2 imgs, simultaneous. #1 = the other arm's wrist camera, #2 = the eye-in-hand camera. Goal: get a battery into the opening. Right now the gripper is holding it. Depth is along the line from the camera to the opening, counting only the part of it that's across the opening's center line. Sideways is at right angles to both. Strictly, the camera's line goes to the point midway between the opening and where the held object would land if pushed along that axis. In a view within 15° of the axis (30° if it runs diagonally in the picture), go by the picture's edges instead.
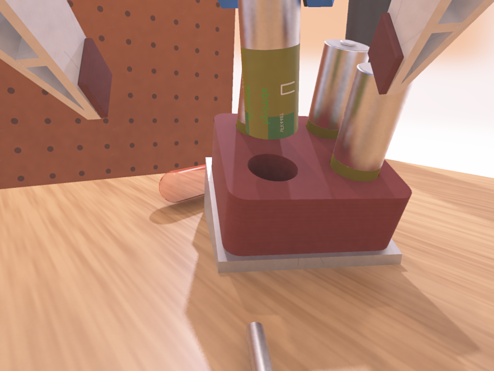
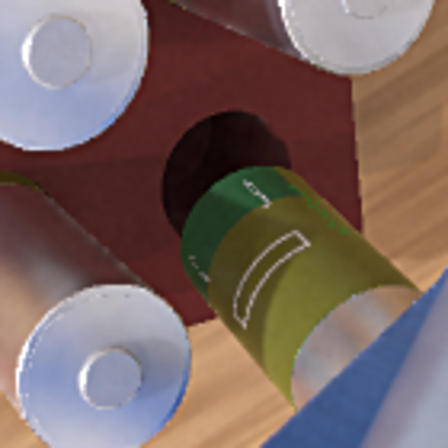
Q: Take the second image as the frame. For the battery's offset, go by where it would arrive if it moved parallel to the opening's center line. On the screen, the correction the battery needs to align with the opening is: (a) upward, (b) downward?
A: (a) upward
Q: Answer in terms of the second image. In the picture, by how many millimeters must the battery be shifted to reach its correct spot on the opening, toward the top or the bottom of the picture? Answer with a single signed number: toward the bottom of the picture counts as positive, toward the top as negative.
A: -4.4 mm
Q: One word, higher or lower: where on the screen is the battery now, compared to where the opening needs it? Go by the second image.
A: lower
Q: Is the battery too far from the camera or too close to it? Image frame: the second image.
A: Too close to the camera, by 2.0 mm.
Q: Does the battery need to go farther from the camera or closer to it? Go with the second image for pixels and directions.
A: Farther from the camera, by 2.0 mm.
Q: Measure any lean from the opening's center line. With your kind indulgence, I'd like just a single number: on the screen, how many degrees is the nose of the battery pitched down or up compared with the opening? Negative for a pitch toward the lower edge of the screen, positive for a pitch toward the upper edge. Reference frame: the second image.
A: +8.7°
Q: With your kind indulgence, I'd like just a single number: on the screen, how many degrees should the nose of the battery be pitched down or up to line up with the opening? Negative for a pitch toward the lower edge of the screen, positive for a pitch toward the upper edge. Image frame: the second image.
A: -8.7°
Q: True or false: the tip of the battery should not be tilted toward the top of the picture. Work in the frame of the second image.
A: True
